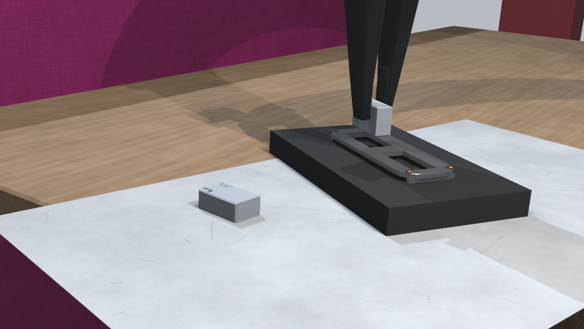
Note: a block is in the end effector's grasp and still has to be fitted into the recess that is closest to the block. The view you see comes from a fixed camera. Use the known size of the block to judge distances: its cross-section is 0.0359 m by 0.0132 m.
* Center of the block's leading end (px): (370, 130)
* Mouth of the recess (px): (367, 139)
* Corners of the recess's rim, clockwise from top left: (343, 133), (365, 131), (393, 145), (370, 147)
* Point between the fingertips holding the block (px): (372, 116)
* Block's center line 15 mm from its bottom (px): (372, 111)
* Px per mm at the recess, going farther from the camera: 0.3
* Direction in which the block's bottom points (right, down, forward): [-0.04, 0.95, 0.30]
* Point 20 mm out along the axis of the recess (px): (370, 114)
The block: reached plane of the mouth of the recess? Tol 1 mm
No
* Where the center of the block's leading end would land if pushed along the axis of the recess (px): (369, 140)
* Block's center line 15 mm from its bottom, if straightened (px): (372, 111)
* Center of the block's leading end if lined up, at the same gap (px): (368, 129)
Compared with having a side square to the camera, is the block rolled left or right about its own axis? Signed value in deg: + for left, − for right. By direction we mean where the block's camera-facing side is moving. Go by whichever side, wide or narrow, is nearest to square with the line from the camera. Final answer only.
-31.5
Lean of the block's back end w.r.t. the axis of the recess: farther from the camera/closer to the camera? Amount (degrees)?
0.0 degrees
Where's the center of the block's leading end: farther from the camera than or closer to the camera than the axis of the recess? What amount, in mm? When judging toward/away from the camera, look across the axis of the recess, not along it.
Unclear from this view: probably between 13 mm closer and 0 mm. A closer look or another angle would help.
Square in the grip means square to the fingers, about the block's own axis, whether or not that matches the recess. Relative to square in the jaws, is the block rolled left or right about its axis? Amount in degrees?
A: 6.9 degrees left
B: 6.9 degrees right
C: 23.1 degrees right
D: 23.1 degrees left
D
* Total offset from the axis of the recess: 3 mm
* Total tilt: 0.4 degrees
